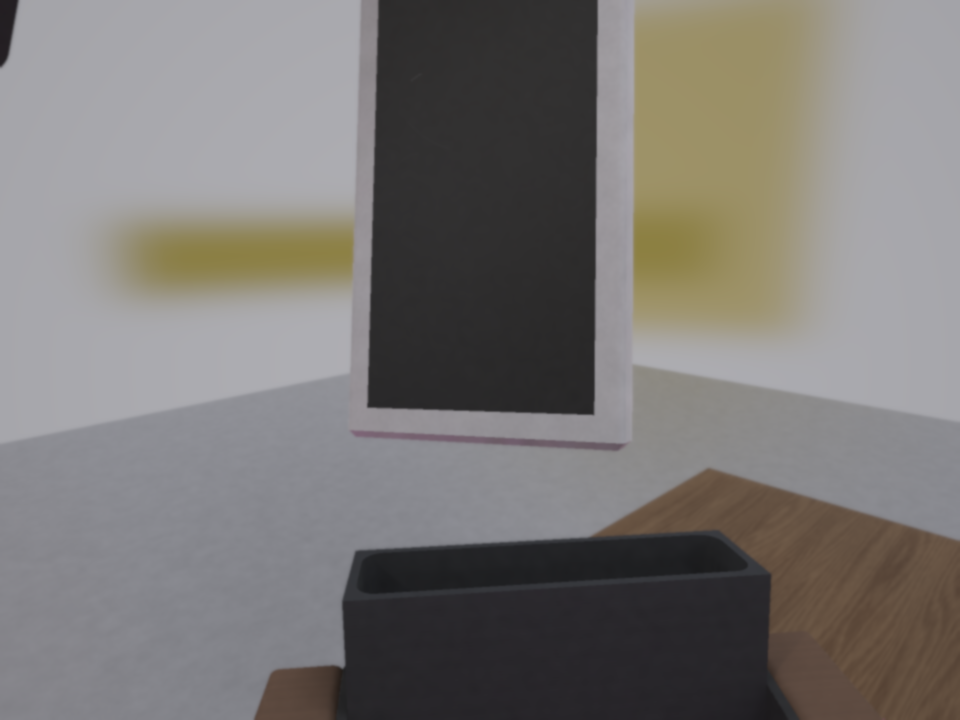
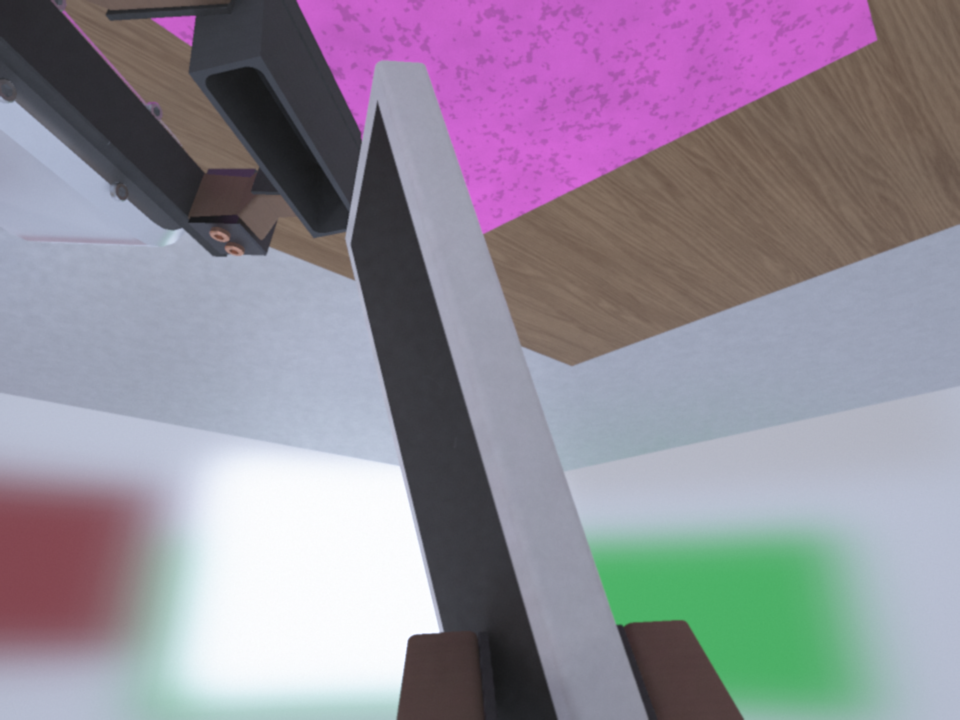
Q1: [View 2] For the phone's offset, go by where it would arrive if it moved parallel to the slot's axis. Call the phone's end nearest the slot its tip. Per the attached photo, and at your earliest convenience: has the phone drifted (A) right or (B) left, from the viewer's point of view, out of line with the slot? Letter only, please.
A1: A
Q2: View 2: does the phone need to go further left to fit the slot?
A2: yes
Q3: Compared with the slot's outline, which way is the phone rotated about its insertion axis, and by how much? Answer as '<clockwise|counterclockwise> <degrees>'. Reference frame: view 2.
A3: clockwise 28
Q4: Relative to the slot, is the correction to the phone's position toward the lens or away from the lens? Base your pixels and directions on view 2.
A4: Away from the lens
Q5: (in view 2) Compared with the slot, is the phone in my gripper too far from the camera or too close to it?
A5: It's too close to the camera.
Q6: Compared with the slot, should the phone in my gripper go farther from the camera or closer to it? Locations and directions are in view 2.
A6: It should go farther from the camera.
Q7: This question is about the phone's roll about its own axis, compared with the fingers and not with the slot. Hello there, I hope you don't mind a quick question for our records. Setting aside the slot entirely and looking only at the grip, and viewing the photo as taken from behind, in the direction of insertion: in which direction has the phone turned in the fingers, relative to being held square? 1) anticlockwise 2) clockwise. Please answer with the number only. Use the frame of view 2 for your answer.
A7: 2
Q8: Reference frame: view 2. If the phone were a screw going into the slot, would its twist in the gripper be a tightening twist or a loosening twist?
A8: It would be a tightening twist of 14 degrees.
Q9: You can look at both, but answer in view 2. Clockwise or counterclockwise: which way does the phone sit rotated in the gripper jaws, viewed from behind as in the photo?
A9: Clockwise
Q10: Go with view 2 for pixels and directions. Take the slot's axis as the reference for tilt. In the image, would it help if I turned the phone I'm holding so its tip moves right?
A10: Yes
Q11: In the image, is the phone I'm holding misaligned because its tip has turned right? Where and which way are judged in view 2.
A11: No
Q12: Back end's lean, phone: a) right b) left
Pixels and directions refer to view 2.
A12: a
